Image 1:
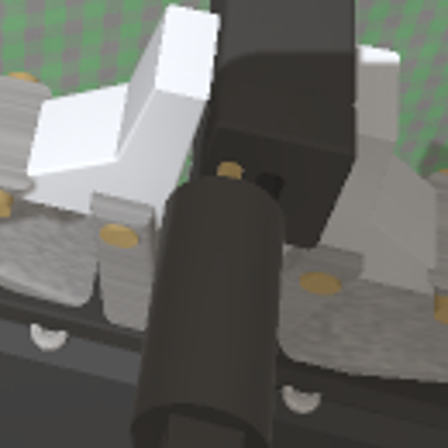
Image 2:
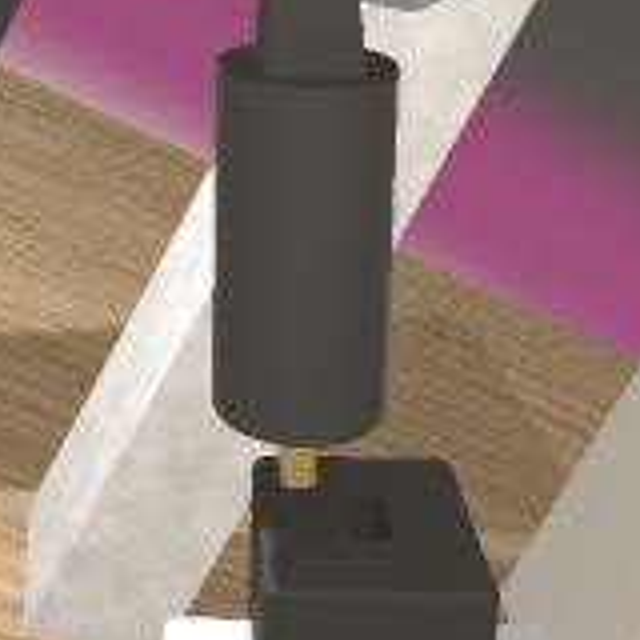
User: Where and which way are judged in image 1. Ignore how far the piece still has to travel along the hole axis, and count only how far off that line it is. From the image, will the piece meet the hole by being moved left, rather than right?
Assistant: No
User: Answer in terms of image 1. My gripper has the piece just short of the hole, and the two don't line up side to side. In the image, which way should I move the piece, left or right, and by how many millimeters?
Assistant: Right, 3.6 mm
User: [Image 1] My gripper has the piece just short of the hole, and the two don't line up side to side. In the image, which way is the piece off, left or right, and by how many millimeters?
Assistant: Left, 3.6 mm
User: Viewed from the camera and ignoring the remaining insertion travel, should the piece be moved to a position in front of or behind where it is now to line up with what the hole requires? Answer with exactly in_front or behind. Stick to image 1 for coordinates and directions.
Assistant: behind
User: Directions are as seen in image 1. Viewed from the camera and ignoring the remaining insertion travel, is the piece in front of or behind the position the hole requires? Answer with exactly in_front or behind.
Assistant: in_front
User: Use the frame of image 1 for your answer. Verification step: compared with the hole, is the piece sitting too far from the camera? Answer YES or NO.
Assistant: NO
